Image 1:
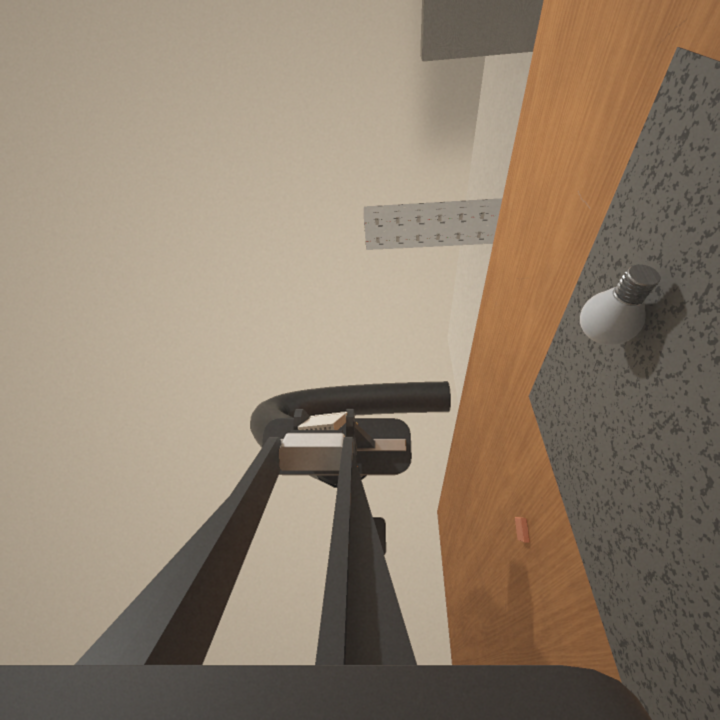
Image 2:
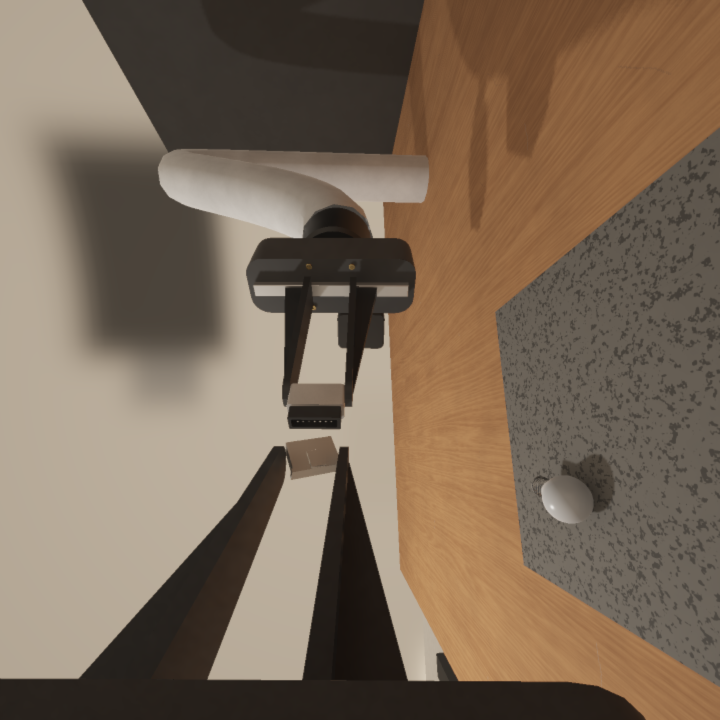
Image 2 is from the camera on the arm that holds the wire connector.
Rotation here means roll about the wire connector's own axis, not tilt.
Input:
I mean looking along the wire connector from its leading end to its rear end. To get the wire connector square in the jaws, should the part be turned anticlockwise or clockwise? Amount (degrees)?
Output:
13.9° clockwise
